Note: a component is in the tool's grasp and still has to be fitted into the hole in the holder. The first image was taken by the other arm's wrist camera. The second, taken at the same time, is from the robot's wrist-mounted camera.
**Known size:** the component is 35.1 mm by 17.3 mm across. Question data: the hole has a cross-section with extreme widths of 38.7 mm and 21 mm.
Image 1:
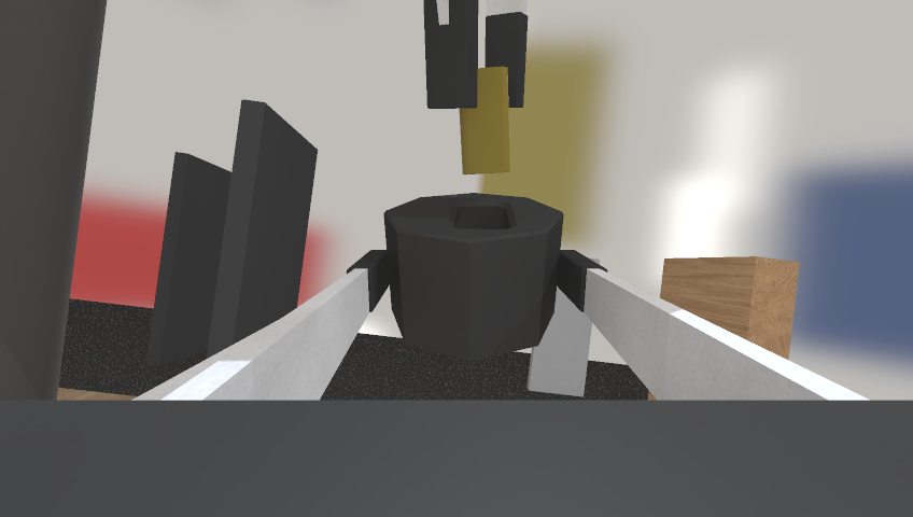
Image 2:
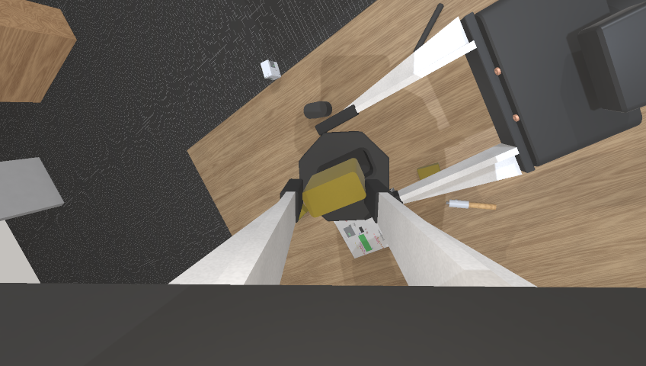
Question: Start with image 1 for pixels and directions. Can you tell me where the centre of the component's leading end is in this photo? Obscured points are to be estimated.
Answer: (485, 173)
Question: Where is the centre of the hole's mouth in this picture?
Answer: (481, 213)
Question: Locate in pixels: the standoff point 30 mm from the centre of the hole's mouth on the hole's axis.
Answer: (483, 133)
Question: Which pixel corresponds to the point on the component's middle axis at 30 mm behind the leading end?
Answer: (482, 93)
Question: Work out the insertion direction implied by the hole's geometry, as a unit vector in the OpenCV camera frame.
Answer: [0.01, 0.93, 0.37]
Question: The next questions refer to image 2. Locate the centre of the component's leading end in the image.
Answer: (337, 177)
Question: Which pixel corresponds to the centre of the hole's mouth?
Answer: (346, 171)
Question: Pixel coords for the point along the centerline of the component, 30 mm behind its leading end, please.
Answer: (333, 192)
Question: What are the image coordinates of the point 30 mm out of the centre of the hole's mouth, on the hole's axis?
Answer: (350, 179)
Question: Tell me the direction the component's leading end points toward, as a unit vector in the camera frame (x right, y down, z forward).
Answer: [0.12, -0.31, 0.94]
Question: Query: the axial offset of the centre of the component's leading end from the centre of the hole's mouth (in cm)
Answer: 1.43 cm
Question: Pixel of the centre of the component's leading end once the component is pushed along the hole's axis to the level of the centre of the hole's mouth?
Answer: (336, 174)
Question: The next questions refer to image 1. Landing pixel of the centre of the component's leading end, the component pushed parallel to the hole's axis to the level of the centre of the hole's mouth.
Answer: (485, 208)
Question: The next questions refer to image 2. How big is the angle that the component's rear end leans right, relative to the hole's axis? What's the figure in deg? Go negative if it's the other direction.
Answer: -7
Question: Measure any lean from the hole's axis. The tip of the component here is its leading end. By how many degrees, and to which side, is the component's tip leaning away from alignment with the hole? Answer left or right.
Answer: 7 degrees, right
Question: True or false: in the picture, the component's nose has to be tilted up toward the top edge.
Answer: False
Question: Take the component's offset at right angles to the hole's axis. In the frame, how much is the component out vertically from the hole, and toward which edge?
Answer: 2.0 mm, toward the bottom edge
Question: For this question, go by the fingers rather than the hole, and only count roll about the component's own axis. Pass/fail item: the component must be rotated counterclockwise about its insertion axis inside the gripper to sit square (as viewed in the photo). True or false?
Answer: False
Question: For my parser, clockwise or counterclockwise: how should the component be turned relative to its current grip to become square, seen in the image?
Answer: clockwise
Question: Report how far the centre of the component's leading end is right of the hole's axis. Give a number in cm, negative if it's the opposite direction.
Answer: -0.75
